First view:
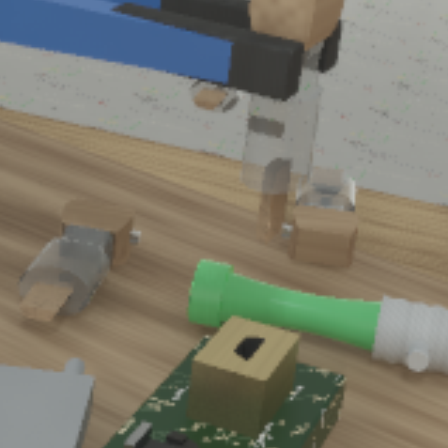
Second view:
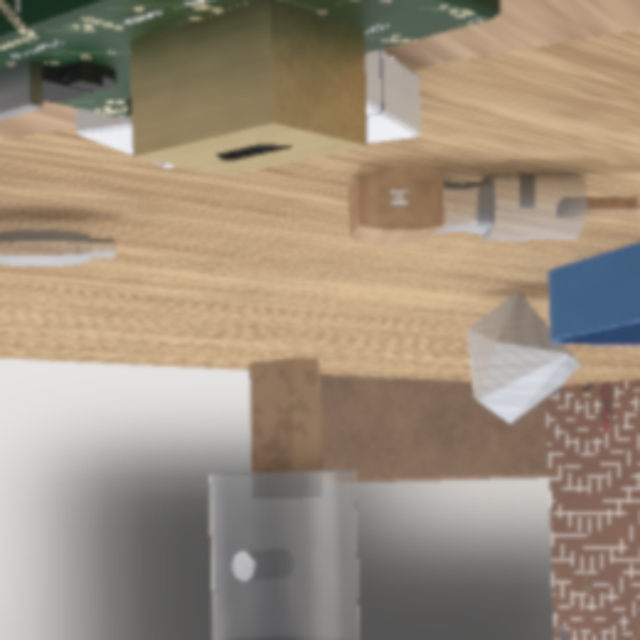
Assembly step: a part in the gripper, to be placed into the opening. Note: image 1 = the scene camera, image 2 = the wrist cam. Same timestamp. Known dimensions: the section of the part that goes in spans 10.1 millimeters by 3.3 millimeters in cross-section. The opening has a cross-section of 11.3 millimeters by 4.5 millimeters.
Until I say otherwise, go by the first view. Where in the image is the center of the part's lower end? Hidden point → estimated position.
(268, 234)

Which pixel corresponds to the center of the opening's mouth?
(248, 346)

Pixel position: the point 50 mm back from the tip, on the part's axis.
(297, 10)

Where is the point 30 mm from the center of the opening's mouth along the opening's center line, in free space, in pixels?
(264, 222)

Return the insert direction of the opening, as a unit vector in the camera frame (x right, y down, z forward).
[-0.12, 0.93, 0.34]

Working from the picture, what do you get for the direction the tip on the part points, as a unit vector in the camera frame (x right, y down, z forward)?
[-0.12, 0.93, 0.34]

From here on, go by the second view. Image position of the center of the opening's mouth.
(249, 151)

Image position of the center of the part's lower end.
(278, 360)

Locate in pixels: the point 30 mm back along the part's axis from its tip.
(284, 615)

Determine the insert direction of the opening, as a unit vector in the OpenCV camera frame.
[-0.03, -1.00, 0.03]

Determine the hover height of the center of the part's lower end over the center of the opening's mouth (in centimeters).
2.6 cm

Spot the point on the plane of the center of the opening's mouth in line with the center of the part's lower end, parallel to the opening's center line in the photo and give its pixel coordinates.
(273, 145)

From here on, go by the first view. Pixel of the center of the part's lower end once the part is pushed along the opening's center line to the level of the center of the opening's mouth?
(253, 338)

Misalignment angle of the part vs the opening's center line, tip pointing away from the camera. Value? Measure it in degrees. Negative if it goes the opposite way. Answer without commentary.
-0.1

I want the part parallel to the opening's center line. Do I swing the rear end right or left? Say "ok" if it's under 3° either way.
ok

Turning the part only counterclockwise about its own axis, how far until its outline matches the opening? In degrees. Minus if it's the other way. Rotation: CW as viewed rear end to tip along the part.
1.9

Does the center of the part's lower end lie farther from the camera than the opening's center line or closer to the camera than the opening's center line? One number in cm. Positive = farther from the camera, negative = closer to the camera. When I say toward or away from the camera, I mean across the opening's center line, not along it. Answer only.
0.4

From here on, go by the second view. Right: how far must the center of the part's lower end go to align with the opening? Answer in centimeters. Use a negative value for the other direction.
-0.3

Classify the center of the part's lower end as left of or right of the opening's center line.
Right

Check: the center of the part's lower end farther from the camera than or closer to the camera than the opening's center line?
Closer

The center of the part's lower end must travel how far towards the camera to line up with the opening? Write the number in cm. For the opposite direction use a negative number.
-0.3
